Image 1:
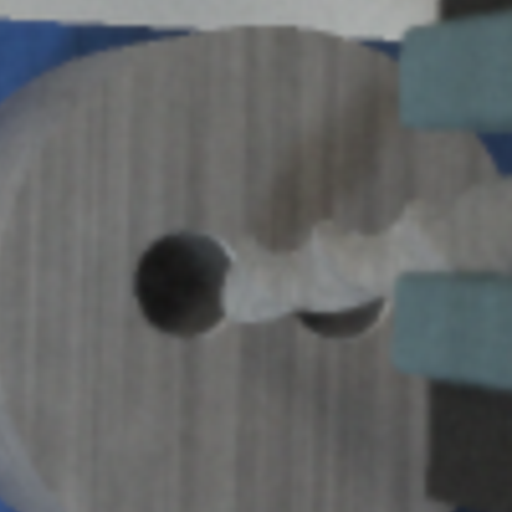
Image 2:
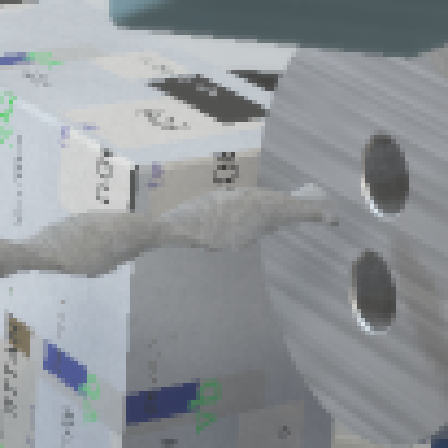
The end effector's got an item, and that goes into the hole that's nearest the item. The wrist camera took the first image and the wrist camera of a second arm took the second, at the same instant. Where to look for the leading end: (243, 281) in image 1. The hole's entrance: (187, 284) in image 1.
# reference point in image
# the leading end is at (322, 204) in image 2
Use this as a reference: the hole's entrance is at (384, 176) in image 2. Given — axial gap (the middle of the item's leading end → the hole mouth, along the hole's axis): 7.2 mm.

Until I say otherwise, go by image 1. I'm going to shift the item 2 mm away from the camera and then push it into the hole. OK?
No. That move goes the wrong way. Swing the item's tail end 4.9° down in the image, pivoting on its leading end. Move the item 2 mm towards the camera. Then slide it straight in.
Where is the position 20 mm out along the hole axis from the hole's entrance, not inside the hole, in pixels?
(280, 292)
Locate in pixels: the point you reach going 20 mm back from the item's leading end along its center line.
(343, 263)
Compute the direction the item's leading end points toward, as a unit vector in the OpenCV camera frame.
[-0.33, 0.09, 0.94]
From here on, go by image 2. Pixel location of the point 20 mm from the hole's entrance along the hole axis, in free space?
(208, 200)
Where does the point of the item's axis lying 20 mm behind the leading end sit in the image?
(153, 234)
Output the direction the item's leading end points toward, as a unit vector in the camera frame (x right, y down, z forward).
[0.87, -0.19, 0.45]
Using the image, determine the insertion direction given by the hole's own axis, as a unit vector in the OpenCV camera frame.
[0.91, -0.17, 0.38]
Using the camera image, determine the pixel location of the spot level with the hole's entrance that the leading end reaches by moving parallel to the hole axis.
(384, 196)
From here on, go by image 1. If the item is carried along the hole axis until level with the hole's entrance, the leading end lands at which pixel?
(211, 278)
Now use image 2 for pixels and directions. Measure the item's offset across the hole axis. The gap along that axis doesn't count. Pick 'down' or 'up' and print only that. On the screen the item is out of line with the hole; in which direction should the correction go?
up
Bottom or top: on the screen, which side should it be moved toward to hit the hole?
top
